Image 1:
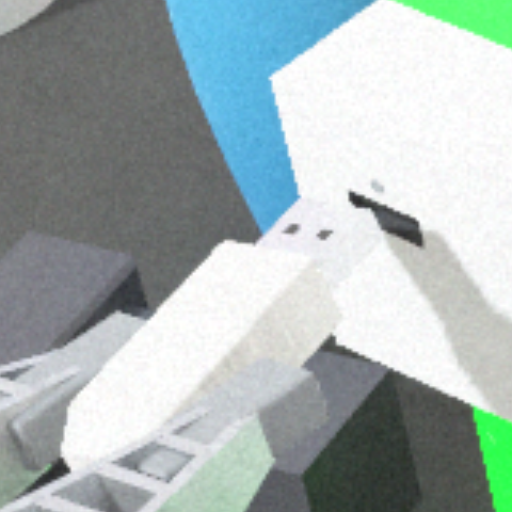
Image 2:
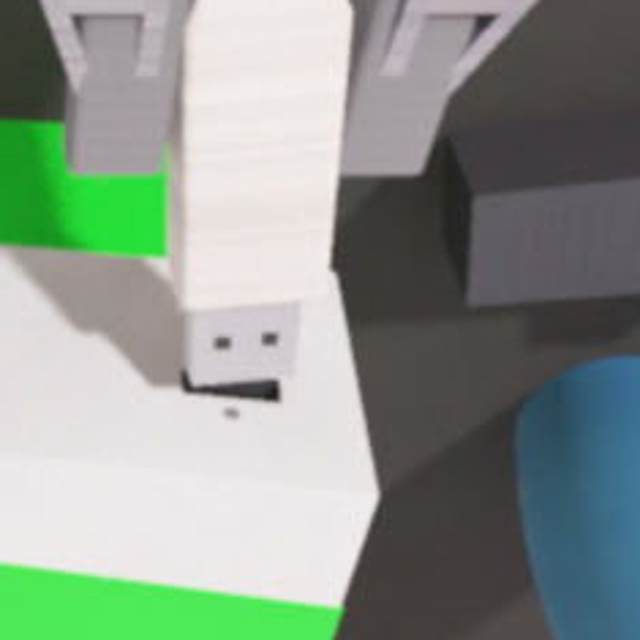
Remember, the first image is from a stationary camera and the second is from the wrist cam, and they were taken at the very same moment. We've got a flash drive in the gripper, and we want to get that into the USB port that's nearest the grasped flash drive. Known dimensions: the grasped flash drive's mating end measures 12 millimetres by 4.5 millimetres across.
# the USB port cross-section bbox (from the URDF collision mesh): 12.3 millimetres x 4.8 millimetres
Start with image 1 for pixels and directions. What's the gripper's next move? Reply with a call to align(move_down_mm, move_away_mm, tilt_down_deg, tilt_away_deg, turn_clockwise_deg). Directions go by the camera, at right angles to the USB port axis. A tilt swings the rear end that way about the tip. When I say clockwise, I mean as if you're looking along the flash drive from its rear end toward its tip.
align(3.4, 3.3, -8, 0, 11)
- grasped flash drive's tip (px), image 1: (342, 216)
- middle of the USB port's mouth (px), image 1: (385, 218)
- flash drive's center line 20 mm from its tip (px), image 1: (246, 320)
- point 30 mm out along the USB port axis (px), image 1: (216, 347)
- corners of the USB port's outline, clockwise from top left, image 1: (346, 187), (418, 219), (425, 249), (353, 217)
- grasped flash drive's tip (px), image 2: (239, 371)
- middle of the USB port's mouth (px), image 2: (230, 386)
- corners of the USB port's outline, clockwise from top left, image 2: (181, 368), (280, 378), (282, 404), (180, 393)
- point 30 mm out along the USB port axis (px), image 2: (271, 178)
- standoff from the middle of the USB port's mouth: 6.6 mm
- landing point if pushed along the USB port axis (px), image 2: (231, 411)
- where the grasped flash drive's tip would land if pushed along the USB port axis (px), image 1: (379, 188)

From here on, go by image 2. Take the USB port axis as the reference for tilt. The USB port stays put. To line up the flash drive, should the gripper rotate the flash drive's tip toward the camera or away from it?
Rotate the tip 5° away from the camera.

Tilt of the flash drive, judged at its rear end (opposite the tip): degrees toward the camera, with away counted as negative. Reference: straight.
-5°
